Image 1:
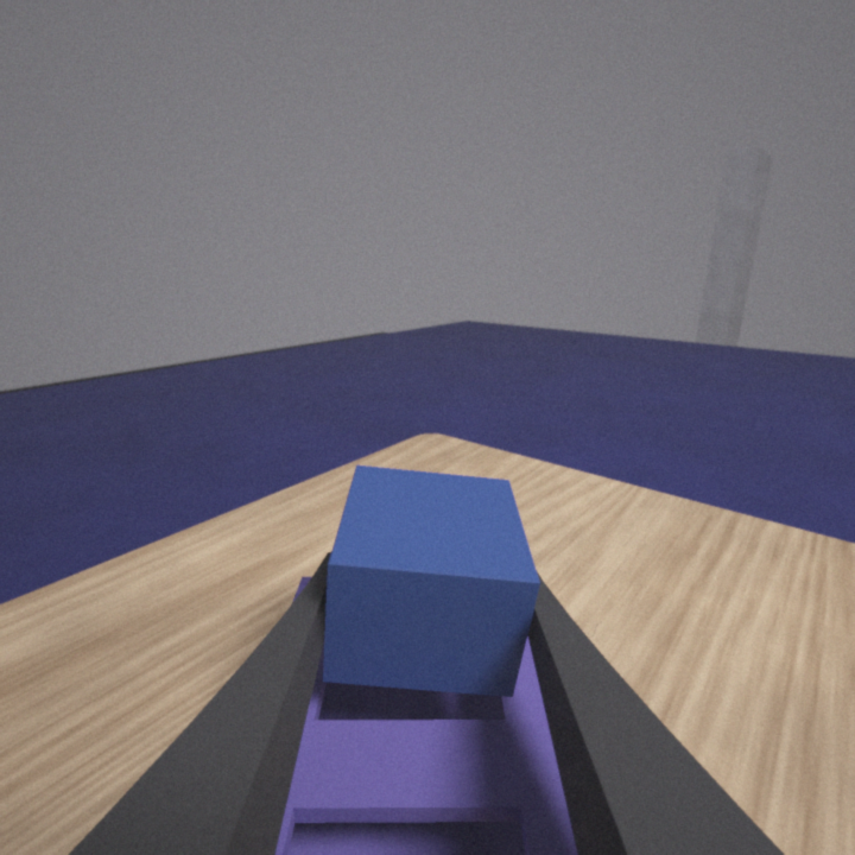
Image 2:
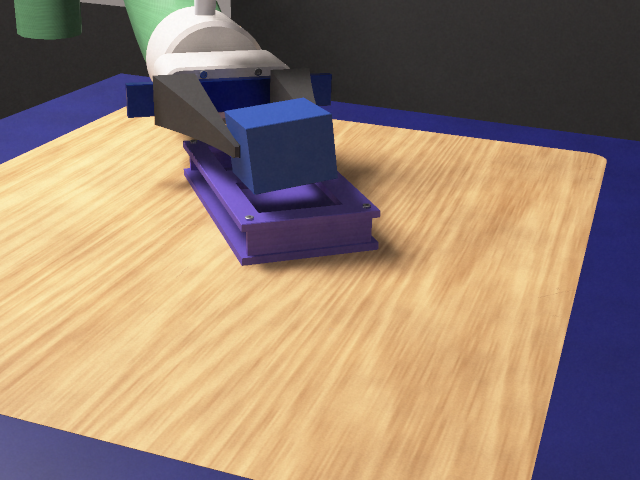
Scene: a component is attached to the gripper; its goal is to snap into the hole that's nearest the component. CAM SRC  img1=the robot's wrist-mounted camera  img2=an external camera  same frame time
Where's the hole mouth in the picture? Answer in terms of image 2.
[287, 193]
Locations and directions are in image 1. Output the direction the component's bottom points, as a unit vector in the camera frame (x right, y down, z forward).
[-0.11, 0.92, 0.38]
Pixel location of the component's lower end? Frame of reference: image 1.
[419, 620]
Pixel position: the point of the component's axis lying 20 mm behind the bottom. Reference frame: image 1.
[427, 560]
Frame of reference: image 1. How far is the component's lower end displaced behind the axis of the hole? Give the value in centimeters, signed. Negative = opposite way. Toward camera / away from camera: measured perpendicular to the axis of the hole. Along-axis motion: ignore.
-0.03
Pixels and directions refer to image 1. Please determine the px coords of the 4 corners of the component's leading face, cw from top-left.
[350, 561], [491, 574], [512, 698], [322, 682]
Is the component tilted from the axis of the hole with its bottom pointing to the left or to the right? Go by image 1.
Left
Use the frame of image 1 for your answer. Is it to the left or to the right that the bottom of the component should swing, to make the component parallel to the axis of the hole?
Right
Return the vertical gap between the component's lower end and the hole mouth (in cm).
1.01
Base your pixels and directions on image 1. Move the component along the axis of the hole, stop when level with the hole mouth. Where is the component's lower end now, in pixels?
[420, 650]
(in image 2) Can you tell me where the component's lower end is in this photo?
[283, 175]
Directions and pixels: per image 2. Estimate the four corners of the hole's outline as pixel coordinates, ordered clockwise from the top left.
[235, 182], [314, 175], [343, 204], [258, 213]
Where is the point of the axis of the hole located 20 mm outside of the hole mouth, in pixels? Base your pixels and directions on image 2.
[288, 157]
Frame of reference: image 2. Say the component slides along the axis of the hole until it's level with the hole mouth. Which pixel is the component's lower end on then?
[283, 193]
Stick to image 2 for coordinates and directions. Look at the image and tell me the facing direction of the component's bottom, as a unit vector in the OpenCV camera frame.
[0.09, 0.92, 0.38]
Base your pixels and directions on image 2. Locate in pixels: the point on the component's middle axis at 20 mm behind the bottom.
[279, 138]
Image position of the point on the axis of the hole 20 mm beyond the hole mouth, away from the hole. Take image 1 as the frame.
[411, 588]
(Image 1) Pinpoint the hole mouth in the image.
[411, 649]
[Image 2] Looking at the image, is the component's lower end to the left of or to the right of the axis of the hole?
Left
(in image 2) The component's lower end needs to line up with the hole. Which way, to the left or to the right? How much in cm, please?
0.22 cm right
